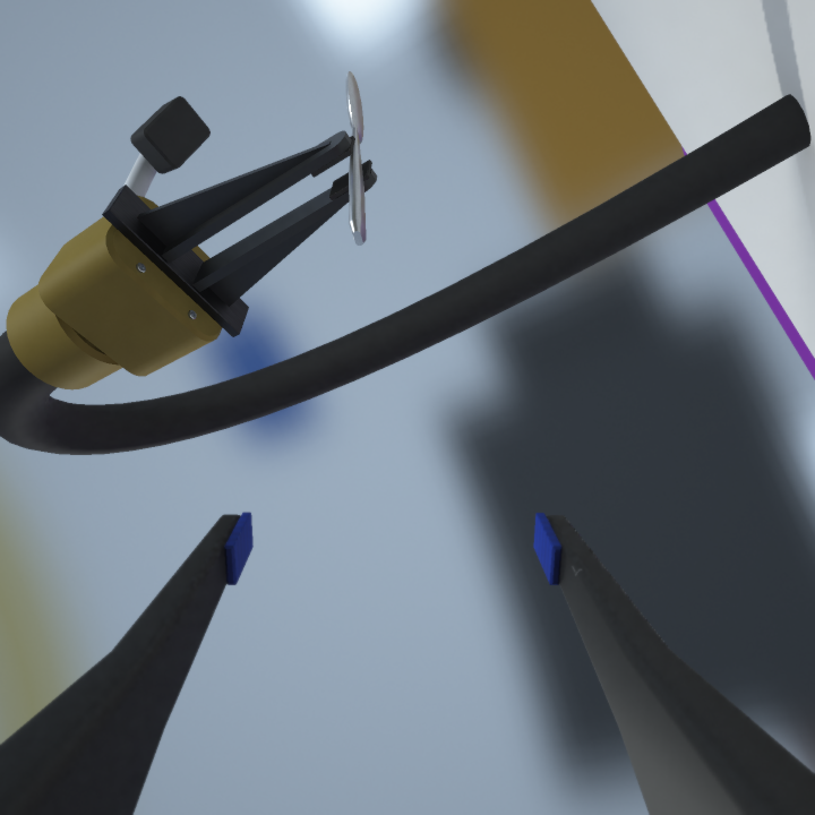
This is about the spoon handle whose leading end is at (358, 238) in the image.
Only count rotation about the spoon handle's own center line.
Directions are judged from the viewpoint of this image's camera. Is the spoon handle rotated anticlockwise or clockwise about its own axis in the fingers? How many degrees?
23° clockwise
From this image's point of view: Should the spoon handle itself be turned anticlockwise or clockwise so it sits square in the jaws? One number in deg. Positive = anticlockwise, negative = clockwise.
23
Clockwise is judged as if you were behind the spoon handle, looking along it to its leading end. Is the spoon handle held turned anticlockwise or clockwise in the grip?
Anticlockwise
